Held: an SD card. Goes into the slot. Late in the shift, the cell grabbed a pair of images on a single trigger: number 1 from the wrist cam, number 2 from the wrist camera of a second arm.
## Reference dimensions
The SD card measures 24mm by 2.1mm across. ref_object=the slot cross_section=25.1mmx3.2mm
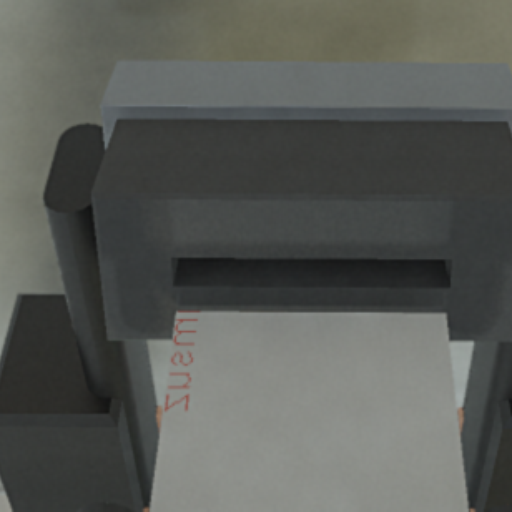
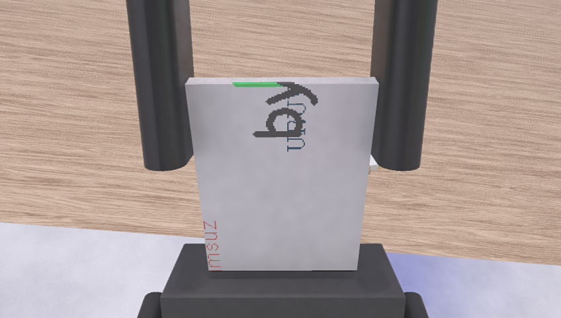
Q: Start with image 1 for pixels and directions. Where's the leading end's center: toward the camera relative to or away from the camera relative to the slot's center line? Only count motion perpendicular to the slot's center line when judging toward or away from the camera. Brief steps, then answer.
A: Image 1: leading end at (311, 318), slot at (311, 273)
Image 2: leading end at (282, 266), slot at (282, 266)
Let g be the gap along the axis, d the offset away from image 1's camera, and s the offset to the right in image 1
s ≈ 0.0 mm
In image 1 it looks 4.0 mm out along the axis: 0.6 g + 0.8 d = 4.0
In image 2 it looks -0.1 mm out along the axis: 0.84 g - 0.54 d = -0.1
Solving: g = 2.1 mm, d = 3.4 mm
Answer: Away
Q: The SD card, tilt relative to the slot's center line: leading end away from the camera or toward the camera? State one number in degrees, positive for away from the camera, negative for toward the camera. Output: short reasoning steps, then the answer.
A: Leading end at (311, 318)
10 mm back along its center line: (310, 415)
If it were straight, that would be at (310, 397)
The difference has a component of 19.1 px away from the camera
At about 9.12 px/mm, that's 19.1 / 9.12 = 2.1 mm
Its back end leans asin(2.1 / 10) = 12° that way, so its leading end points toward the camera
Answer: -12
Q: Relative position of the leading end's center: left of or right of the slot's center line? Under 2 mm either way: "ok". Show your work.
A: Leading end at (311, 318), slot at (311, 273)
Gap along the axis ≈ 2.1 mm
Pushed straight in, it lands at (311, 303)
Its miss has a component of 0.3 px left
Scale that way ≈ 11.02 px/mm
Offset = 0.3 / 11.02 = 0.0 mm
Answer: ok
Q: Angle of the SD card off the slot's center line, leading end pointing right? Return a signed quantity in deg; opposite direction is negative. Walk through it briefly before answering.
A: Leading end at (311, 318)
10 mm back along its center line: (310, 415)
If it were straight, that would be at (310, 397)
The difference has a component of 0.4 px left
At about 12.21 px/mm, that's 0.4 / 12.21 = 0.0 mm
Its back end leans asin(0.0 / 10) = 0° that way
Answer: 0
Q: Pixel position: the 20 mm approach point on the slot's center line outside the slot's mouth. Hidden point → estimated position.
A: (310, 439)
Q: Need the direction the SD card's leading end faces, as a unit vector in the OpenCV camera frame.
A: [0.00, -0.65, 0.76]
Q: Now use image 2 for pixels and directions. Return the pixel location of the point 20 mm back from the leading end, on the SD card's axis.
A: (282, 161)
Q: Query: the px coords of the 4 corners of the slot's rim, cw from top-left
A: (212, 261), (353, 261), (356, 271), (209, 271)
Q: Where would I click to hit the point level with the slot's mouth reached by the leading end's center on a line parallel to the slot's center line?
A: (282, 277)
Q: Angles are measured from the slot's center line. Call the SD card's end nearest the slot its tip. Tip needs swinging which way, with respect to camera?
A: Toward the camera.
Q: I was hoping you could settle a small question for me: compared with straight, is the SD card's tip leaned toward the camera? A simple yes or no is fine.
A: No
